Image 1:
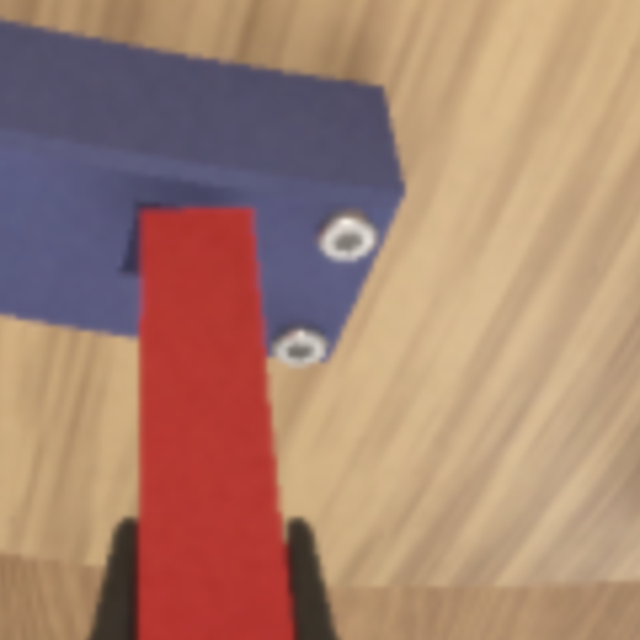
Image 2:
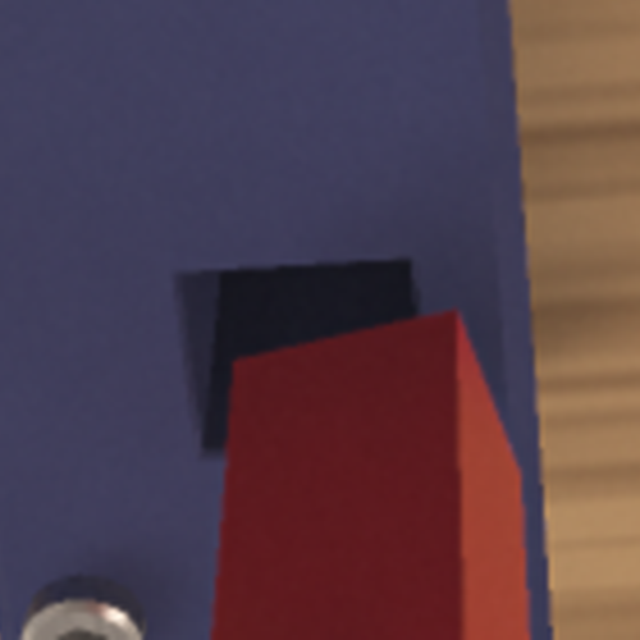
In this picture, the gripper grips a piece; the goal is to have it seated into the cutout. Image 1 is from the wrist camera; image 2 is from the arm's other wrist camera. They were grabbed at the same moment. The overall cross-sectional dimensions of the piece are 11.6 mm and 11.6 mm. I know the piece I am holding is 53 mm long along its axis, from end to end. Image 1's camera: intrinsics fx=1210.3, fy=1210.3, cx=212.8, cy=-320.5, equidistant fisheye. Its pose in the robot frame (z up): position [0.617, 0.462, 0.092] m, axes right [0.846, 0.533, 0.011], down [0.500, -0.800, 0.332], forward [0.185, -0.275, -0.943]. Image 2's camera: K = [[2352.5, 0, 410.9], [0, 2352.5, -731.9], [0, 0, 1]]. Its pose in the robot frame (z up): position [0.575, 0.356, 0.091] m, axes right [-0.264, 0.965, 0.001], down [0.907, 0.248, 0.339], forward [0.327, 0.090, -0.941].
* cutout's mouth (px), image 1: (182, 247)
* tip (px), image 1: (197, 246)
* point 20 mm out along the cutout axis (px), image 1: (180, 385)
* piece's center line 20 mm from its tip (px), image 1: (203, 390)
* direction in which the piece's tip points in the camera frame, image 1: [-0.04, -0.34, 0.94]
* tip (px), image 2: (379, 418)
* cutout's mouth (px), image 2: (304, 361)
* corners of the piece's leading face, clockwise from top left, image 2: (234, 360), (456, 308), (520, 474), (305, 523)
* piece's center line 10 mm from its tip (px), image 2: (376, 593)
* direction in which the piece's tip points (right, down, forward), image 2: [0.00, -0.37, 0.93]
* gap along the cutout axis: 0.0032 m
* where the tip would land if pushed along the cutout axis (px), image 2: (379, 369)
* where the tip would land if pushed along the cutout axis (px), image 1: (197, 225)
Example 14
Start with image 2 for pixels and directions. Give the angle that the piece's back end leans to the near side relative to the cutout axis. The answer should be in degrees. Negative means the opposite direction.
-2
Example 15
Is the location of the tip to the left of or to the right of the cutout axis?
right
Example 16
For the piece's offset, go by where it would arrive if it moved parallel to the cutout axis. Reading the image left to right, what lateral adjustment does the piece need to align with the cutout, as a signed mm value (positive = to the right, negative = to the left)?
-3.9 mm
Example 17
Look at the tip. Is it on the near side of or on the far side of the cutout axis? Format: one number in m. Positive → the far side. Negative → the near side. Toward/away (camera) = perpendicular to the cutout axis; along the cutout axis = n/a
0.0004
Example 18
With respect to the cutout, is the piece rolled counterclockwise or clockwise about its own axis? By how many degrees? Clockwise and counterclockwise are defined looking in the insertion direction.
13° counterclockwise
